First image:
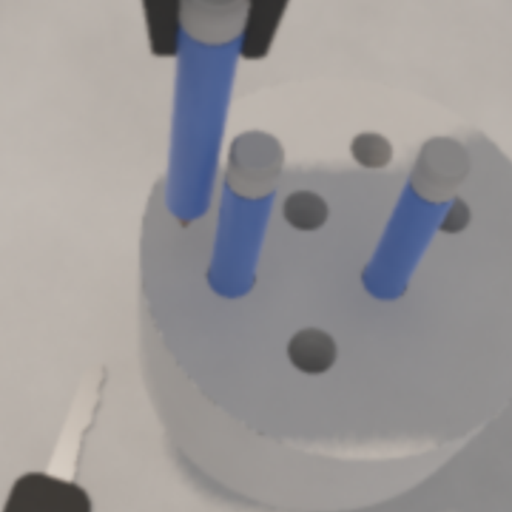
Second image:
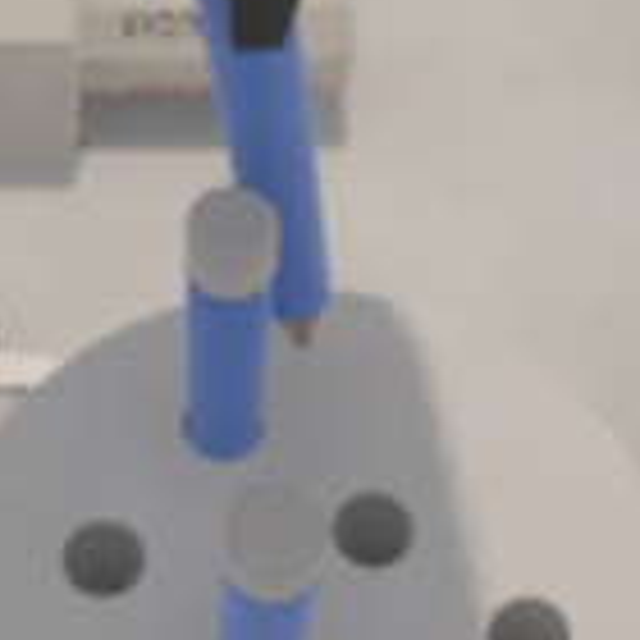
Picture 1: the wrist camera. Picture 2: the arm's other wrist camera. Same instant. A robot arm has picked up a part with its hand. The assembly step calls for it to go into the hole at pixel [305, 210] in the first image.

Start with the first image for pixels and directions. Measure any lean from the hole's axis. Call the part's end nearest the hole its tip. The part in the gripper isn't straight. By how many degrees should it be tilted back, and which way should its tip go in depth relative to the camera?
8°, tip toward the camera
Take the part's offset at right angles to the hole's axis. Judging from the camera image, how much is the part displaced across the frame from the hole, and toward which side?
26.1 mm toward the left
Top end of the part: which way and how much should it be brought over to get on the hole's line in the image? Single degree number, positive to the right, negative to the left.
-2°
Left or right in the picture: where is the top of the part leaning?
Right
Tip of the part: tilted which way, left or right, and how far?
2° to the left
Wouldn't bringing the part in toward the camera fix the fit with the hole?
No
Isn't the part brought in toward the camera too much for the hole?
Yes
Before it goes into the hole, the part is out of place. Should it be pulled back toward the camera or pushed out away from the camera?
Pushed out
